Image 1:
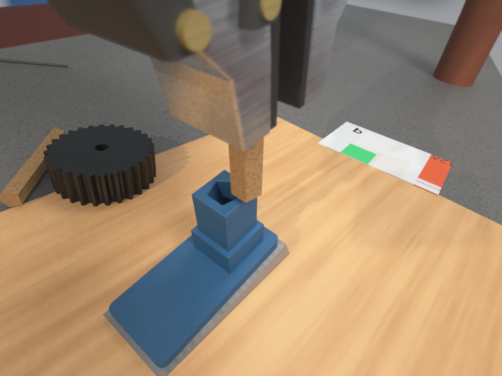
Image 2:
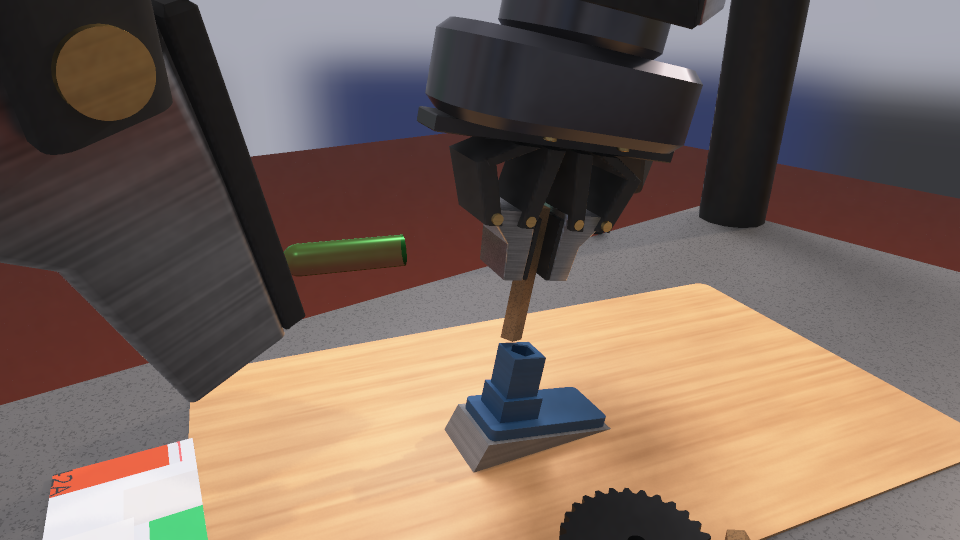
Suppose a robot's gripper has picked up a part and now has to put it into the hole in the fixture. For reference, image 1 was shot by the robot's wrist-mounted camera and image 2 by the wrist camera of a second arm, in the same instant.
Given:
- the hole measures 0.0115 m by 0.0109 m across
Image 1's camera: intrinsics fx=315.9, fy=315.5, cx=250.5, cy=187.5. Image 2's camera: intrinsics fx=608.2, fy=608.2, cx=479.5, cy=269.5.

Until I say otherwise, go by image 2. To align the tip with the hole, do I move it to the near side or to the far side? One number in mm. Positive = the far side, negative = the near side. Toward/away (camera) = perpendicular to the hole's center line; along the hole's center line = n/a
-4.5

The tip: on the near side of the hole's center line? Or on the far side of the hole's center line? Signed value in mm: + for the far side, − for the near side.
+4.5

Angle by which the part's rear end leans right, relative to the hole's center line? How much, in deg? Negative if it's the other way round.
0

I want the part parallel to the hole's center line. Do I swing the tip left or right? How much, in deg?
0 degrees

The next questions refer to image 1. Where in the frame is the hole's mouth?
(224, 191)

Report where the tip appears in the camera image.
(246, 190)

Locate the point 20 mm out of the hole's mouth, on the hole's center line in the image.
(220, 143)

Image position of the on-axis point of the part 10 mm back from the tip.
(246, 168)

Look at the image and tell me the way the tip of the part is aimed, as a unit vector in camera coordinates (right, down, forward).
[0.00, 0.70, 0.72]

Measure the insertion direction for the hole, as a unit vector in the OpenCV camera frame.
[0.00, 0.70, 0.72]

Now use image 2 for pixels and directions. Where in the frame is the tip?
(510, 336)

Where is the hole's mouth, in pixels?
(522, 349)

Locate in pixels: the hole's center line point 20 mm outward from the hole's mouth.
(531, 308)

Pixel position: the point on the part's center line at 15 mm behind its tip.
(516, 306)

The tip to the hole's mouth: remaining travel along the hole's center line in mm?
2.8 mm

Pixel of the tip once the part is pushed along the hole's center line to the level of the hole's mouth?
(509, 342)

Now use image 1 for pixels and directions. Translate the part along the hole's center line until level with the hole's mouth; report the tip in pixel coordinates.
(246, 196)
